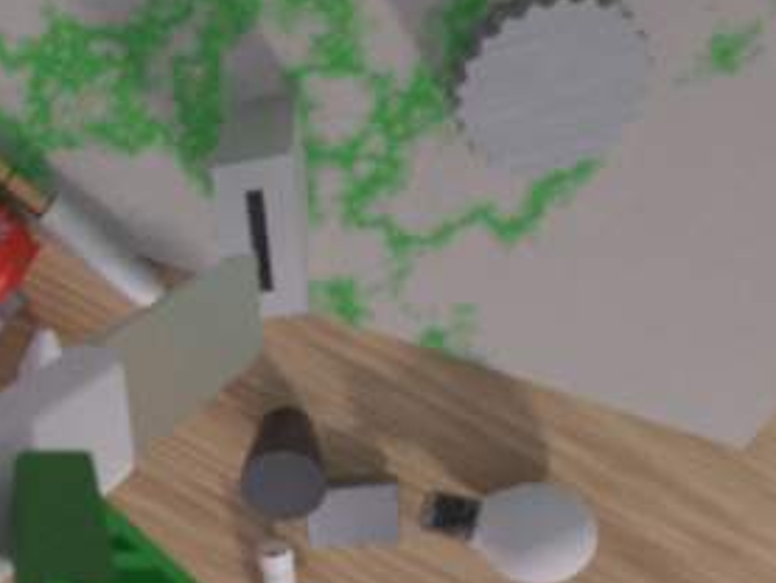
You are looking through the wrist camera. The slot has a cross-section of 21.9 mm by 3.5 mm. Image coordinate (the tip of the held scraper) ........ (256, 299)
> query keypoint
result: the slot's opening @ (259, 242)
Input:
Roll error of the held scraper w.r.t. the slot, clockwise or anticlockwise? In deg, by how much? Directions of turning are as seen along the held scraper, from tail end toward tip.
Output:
0°
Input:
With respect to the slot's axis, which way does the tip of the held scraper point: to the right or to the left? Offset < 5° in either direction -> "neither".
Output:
Right
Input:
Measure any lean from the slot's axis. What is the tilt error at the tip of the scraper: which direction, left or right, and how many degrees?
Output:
Right, 18°
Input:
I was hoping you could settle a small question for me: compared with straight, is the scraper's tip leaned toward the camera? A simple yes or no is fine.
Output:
No
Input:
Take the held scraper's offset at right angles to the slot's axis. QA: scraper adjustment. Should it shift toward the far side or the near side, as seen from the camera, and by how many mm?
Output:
Near side, 3.1 mm
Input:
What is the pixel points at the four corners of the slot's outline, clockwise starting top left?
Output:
(244, 191), (262, 188), (274, 290), (256, 293)
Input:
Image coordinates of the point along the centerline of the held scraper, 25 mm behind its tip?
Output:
(204, 337)
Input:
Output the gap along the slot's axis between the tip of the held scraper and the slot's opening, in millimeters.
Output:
21.4
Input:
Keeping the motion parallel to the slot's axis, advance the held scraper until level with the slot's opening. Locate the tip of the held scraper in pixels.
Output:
(262, 257)
